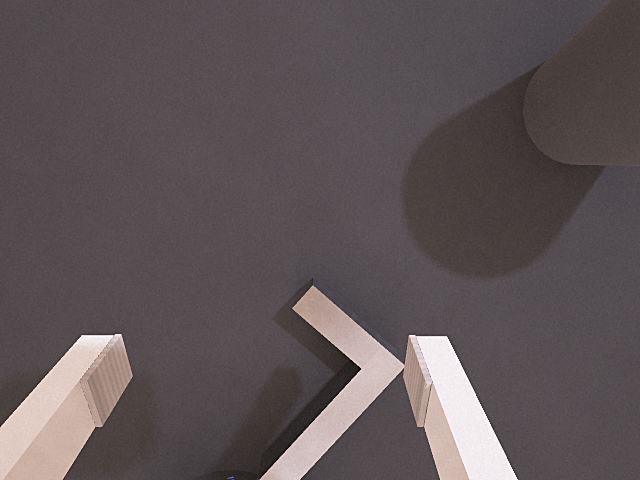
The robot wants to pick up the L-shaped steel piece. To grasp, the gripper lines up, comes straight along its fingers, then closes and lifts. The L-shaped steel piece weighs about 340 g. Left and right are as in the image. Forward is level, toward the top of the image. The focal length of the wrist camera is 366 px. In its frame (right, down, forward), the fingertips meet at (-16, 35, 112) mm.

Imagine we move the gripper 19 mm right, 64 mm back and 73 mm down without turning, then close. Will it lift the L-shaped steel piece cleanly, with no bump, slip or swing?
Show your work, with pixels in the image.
Open fingertips: (242, 420) and (405, 420)
Their height above the table: 9 mm
Way in: clear.
The fingers overlap it by 16 mm from their tips.
Width at the pads: 34 mm
Once gripped, the pads press on it head-on.
Weight: about 340 g
Center of mass: (331, 383)
The pads can hold that.
Answer: Yes.
